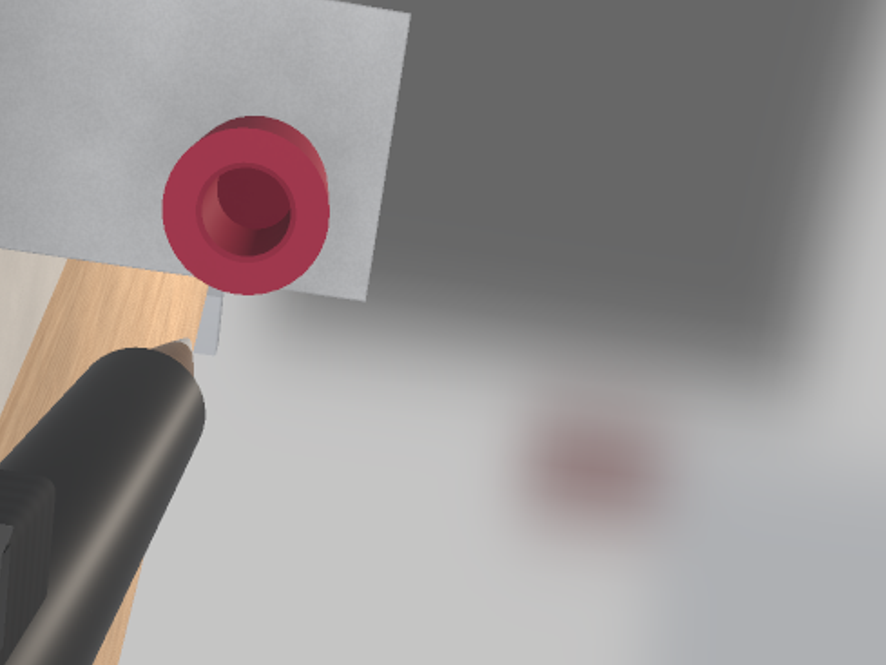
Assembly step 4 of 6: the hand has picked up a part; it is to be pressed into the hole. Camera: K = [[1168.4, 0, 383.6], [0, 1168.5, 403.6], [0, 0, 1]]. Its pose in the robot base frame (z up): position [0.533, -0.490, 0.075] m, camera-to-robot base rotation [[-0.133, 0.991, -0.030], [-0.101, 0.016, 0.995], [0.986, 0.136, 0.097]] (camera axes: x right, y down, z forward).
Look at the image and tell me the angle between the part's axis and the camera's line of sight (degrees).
16.8
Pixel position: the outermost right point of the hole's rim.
[290, 213]
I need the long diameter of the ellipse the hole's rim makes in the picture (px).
90
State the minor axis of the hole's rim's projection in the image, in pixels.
87
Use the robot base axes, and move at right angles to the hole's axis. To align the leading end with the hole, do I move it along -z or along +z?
+z
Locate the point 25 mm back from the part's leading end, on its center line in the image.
[157, 384]
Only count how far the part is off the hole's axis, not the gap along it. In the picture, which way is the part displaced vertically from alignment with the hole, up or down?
Down
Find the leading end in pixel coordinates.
[186, 342]
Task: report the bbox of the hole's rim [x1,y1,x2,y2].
[201, 168, 290, 257]
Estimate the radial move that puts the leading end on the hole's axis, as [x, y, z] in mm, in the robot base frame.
[-14.2, -4.7, 5.0]
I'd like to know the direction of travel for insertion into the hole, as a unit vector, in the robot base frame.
[-0.31, 0.95, 0.00]
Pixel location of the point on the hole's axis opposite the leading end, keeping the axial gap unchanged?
[227, 257]
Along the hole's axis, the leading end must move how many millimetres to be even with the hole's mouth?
Unclear when looking along the axis: roughly 36 to 62 mm. A side view would help.
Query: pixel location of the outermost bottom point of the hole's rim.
[247, 257]
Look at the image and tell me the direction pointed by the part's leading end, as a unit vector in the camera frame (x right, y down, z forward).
[0.00, -0.29, 0.96]
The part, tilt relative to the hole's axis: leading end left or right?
right
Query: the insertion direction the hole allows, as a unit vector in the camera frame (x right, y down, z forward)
[-0.05, -0.30, 0.95]
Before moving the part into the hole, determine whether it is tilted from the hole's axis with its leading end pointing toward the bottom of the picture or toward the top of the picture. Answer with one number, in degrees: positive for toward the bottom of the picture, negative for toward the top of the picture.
+0.4
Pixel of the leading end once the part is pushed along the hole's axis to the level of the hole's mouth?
[213, 281]
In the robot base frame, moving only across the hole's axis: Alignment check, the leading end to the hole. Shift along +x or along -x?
-x
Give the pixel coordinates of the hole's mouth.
[246, 213]
